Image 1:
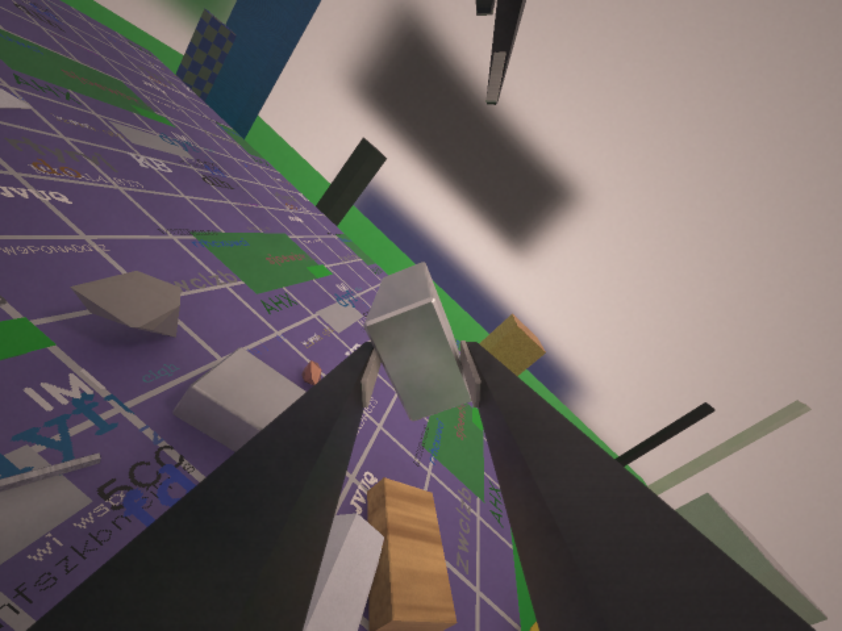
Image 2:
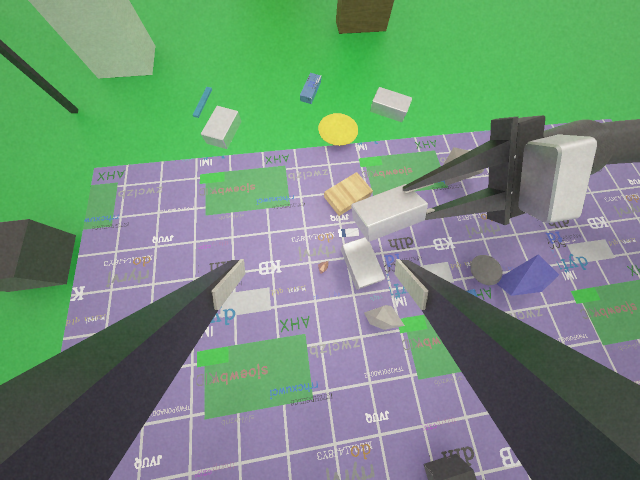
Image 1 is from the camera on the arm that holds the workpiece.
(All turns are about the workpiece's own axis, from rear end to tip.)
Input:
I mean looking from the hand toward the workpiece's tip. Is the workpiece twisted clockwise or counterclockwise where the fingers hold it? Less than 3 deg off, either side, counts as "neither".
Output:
Counterclockwise
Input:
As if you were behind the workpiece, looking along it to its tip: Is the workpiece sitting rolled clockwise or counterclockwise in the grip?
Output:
Counterclockwise
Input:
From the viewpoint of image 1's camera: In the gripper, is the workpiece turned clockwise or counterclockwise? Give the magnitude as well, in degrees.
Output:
Counterclockwise, 21.5 deg
